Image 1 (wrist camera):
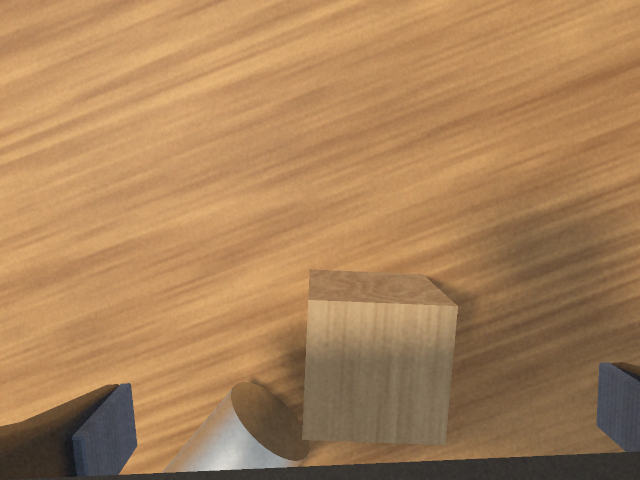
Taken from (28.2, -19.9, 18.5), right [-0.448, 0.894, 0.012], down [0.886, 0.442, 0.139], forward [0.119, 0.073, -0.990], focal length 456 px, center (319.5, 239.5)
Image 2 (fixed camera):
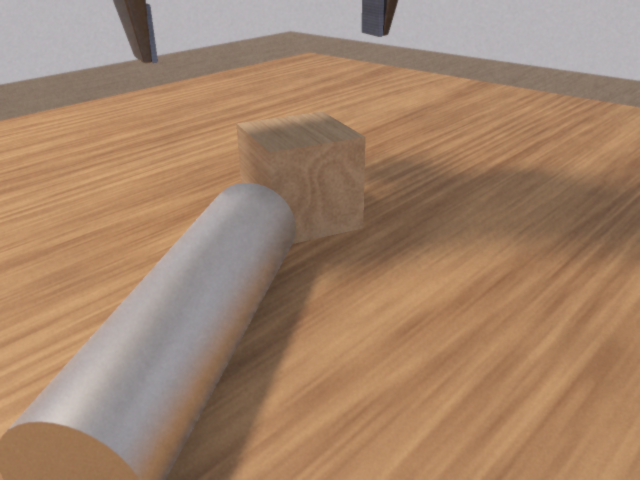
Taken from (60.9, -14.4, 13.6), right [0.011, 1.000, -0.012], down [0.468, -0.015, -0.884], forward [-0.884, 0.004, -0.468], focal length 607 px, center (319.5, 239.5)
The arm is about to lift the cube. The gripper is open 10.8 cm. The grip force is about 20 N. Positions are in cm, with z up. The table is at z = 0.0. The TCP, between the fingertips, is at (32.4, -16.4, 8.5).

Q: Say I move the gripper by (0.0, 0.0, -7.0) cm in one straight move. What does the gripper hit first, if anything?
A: Nothing

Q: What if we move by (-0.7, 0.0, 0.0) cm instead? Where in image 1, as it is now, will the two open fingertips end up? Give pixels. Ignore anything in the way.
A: (147, 389) and (612, 368)

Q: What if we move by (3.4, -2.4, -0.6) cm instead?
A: (3, 477) and (432, 458)
